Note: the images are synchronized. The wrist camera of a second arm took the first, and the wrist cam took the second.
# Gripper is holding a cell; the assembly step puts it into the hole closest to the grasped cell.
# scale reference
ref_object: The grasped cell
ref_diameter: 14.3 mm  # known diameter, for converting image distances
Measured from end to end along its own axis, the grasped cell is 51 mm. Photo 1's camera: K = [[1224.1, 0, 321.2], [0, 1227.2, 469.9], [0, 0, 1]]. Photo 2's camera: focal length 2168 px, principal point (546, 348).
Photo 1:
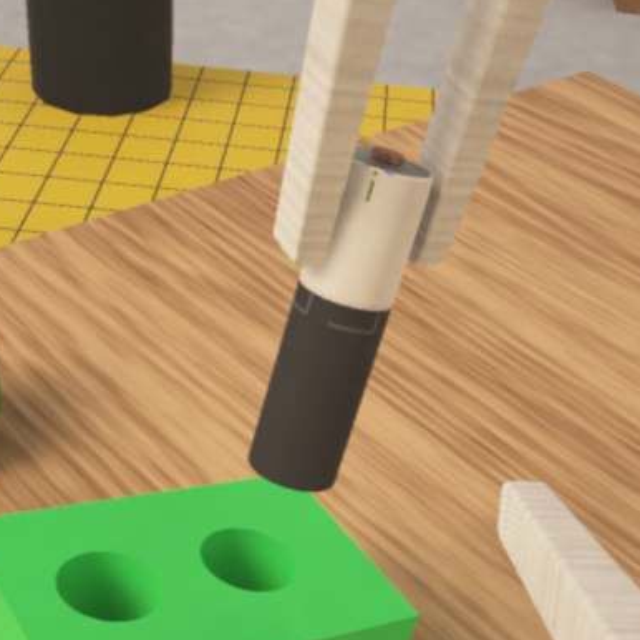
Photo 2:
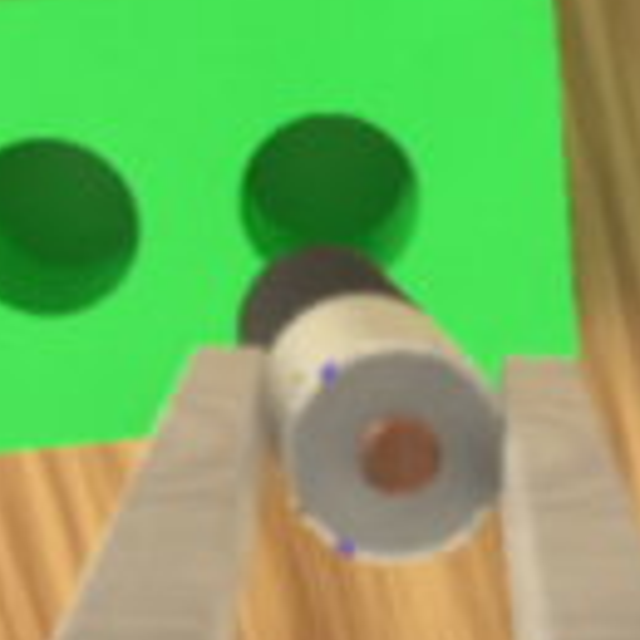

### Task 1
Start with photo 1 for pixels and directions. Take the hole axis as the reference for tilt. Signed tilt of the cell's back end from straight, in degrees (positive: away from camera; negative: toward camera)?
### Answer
+8°
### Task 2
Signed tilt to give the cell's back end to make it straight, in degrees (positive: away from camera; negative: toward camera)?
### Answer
-8°
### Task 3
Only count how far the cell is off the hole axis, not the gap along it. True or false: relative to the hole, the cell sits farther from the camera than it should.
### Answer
False
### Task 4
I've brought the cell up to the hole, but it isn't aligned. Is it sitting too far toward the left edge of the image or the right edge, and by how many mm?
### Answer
The right edge, 3 mm
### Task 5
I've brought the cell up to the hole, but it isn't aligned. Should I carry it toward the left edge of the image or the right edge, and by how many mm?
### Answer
The left edge, 3 mm
